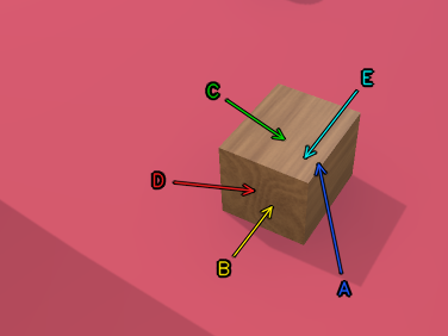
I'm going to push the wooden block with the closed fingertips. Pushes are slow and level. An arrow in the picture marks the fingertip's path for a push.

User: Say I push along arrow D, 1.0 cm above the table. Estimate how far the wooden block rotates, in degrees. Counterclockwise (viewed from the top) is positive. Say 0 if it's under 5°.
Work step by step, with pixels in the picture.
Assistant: The push goes from [174, 182] to [253, 190].
In the picture, it goes mostly right.
The center of mass is at [290, 162]. Projected to the push's height, it's at [290, 173].
The push's line passes below the center of mass.
Pushing right, below the center of mass, turns it counterclockwise.
Answer: 28
